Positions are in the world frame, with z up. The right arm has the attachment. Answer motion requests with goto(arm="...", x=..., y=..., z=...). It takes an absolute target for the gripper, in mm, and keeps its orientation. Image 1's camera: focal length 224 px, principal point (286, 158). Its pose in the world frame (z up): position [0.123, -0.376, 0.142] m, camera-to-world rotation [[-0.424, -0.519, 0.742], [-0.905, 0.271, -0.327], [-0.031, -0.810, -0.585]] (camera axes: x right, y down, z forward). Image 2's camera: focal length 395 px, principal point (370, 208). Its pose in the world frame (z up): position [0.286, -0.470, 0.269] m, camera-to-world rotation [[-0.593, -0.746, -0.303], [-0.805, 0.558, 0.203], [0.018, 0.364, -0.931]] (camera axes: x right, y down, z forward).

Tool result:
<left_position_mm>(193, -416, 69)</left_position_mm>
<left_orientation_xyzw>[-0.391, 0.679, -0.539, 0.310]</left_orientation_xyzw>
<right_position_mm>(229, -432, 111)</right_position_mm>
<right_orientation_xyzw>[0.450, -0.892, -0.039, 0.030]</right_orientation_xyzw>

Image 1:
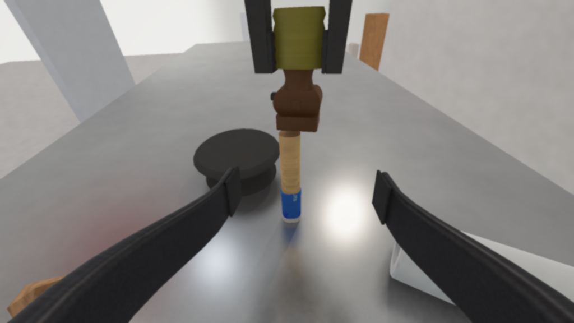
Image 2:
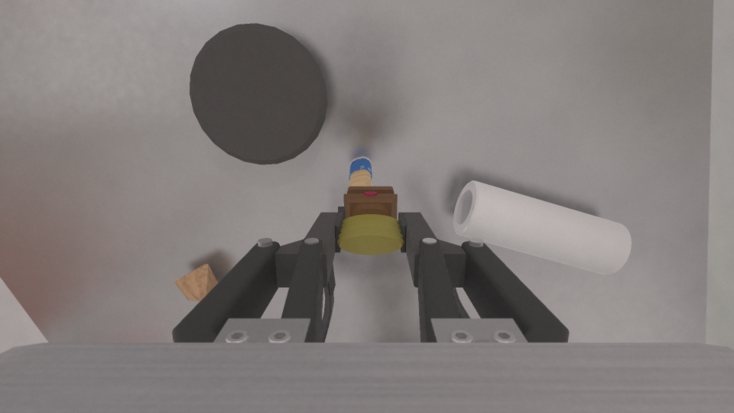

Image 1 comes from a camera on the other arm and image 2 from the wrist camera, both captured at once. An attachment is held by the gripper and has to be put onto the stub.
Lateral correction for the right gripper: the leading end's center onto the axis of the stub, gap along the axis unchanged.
goto(arm="right", x=231, y=-427, z=111)
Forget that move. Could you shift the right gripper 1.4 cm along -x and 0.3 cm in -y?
goto(arm="right", x=215, y=-435, z=111)
